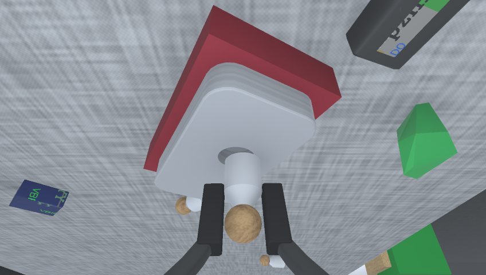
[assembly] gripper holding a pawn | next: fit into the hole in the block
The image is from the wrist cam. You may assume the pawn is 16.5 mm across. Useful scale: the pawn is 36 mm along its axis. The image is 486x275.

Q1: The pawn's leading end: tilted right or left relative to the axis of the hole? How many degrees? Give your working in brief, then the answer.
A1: Leading end at (242, 161)
30 mm back along its center line: (243, 226)
If it were straight, that would be at (242, 226)
The difference has a component of 0.9 px right
At about 2.55 px/mm, that's 0.9 / 2.55 = 0.4 mm
Its back end leans asin(0.4 / 30) = 1° that way, so its leading end points left
=> 1 degree left

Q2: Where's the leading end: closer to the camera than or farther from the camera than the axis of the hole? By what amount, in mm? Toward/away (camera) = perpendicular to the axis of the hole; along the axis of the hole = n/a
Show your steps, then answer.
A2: Leading end at (242, 161), hole at (236, 157)
Gap along the axis ≈ 0.2 mm
Pushed straight in, it lands at (242, 161)
Its miss has a component of 3.2 px farther from the camera
Scale that way ≈ 1.17 px/mm
Offset = 3.2 / 1.17 = 2.7 mm
=> 2.7 mm farther
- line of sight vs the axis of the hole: 57 degrees
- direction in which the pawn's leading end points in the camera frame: [0.00, -0.80, 0.60]
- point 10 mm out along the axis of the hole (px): (235, 177)
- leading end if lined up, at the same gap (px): (236, 158)
